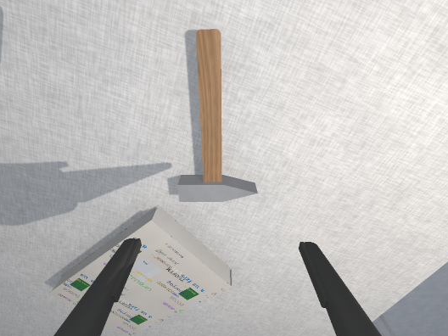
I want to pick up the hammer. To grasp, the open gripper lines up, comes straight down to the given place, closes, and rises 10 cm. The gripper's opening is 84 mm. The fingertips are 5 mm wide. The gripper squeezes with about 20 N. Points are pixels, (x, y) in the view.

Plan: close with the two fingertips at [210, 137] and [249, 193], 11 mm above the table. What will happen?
A finger hits the hammer on the way in.
